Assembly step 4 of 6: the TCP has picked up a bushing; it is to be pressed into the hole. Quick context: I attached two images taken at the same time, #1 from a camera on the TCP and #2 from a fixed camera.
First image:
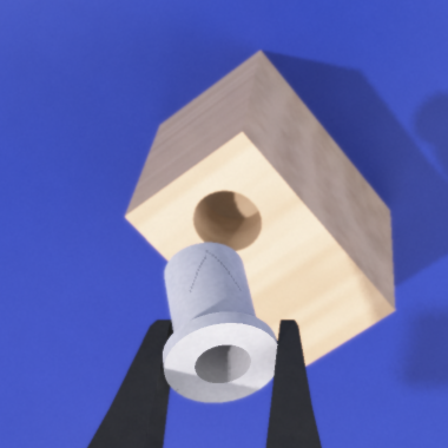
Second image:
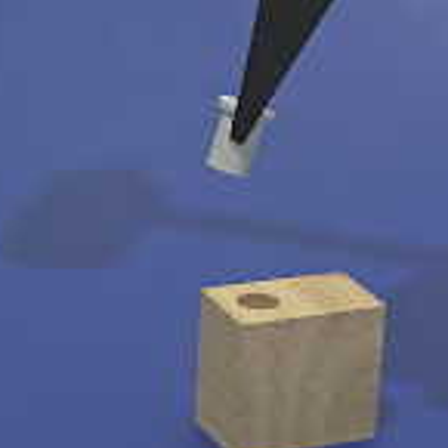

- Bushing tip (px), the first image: [204, 272]
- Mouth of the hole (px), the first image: [227, 221]
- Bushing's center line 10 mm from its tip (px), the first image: [214, 324]
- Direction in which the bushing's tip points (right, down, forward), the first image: [-0.25, -0.72, 0.64]
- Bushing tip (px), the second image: [226, 169]
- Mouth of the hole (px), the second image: [258, 301]
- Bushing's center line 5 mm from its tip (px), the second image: [232, 151]
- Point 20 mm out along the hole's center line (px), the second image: [262, 229]
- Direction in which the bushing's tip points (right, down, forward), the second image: [-0.31, 0.91, 0.27]
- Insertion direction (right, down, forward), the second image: [-0.06, 0.89, 0.46]
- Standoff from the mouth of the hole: 34.5 mm
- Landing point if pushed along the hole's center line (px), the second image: [220, 295]
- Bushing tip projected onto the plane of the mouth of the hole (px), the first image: [229, 165]
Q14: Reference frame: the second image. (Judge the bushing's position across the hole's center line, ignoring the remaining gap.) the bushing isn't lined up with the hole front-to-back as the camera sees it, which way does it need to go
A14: forward, toward the camera
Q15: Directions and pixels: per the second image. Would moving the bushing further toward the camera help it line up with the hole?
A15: Yes
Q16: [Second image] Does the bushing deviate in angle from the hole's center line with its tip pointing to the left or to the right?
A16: Left
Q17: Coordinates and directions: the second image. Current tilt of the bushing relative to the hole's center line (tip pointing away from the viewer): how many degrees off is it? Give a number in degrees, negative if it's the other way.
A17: -10.9
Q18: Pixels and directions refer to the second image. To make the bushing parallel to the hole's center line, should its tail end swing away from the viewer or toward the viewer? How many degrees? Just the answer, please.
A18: 10.9 degrees toward
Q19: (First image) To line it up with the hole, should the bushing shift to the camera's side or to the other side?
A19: the other side
